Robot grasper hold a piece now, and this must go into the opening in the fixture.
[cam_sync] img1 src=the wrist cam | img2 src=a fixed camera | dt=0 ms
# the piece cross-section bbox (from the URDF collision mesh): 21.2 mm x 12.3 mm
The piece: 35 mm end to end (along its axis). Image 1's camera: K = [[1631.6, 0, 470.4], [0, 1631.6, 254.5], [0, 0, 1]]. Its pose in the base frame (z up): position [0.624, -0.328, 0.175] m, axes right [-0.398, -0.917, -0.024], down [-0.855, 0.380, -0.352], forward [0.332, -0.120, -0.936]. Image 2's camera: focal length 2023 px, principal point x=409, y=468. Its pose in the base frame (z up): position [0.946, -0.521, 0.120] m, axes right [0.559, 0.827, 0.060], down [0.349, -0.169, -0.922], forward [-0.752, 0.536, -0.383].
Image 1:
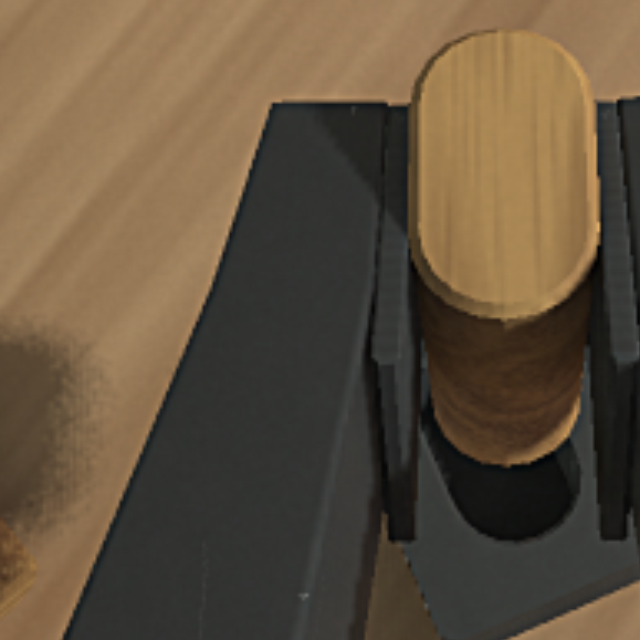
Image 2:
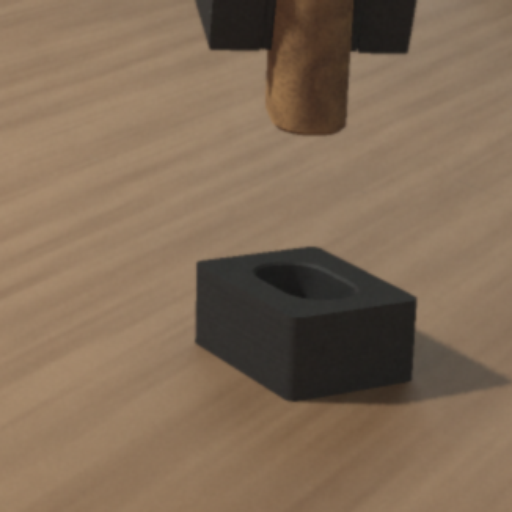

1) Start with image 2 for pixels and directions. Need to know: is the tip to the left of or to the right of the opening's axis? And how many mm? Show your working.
Tip at x=305, y=119, opening at x=305, y=280
Gap along the axis ≈ 28.2 mm
Pushed straight in, it lands at x=298, y=281
Its miss has a component of 6.6 px to the left
Scale that way ≈ 5.81 px/mm
Offset = 6.6 / 5.81 = 1.1 mm
Answer: Left, 1.1 mm
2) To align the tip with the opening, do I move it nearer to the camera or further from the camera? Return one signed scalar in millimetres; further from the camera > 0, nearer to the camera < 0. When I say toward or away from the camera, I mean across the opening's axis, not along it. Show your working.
Image 2: tip at x=305, y=119, opening at x=305, y=280
Image 1: tip at x=505, y=346, opening at x=494, y=436
Let g be the gap along the axis, d the offset away from image 2's camera, and s the offset to the right in image 2
s ≈ -1.1 mm
In image 2 it looks 26.7 mm out along the axis: 0.95 g + 0.3 d = 26.7
In image 1 it looks 7.6 mm out along the axis: 0.25 g - 0.95 d + 0.18 s = 7.6
Solving: g = 28.3 mm, d = -0.7 mm
Answer: 0.7
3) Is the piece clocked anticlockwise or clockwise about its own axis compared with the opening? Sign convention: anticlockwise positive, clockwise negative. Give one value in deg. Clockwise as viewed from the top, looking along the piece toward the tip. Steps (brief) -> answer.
Across its tip, its midline runs from x=272, y=118 to x=337, y=119
Matched to the opening, that would run from x=276, y=122 to x=332, y=116
So it's rolled about 23° clockwise
Answer: -23
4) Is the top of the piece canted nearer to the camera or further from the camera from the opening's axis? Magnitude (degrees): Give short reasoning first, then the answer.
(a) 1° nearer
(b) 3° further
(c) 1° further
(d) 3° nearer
Tip at x=305, y=119
10 mm back along its center line: x=308, y=59
If it were straight, that would be at x=307, y=59
The difference has a component of 0.6 px nearer to the camera
At about 1.21 px/mm, that's 0.6 / 1.21 = 0.5 mm
Its top leans asin(0.5 / 10) = 3° that way, so its tip points further from the camera
Answer: d
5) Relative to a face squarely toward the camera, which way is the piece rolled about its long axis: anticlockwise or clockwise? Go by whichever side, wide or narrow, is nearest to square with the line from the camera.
Anticlockwise
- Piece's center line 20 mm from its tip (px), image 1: x=504, y=252
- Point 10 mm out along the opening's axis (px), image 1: x=493, y=410
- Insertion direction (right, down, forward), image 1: [0.02, 0.35, 0.94]
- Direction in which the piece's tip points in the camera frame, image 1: [0.02, 0.40, 0.92]
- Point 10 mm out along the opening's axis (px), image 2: x=307, y=224
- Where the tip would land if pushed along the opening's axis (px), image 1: x=506, y=430
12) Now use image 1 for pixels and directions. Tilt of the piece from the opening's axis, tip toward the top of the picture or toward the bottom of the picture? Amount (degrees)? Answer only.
Down, 3°
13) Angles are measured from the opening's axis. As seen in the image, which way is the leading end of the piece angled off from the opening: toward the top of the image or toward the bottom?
bottom
